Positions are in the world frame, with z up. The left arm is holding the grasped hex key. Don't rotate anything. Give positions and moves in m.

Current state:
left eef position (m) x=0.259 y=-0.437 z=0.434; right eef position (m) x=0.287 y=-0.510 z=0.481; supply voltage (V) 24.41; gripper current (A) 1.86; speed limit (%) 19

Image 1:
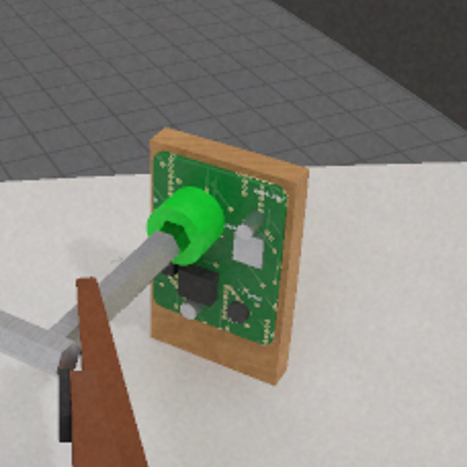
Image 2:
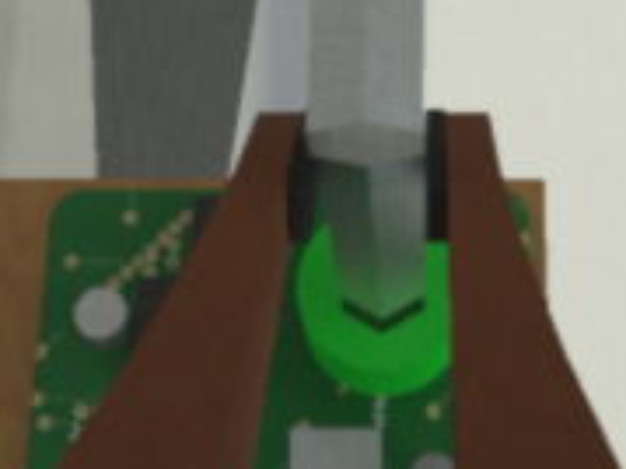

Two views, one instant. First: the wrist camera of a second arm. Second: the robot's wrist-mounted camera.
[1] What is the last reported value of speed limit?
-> 19%
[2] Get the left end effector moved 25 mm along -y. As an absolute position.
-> x=0.259 y=-0.462 z=0.434
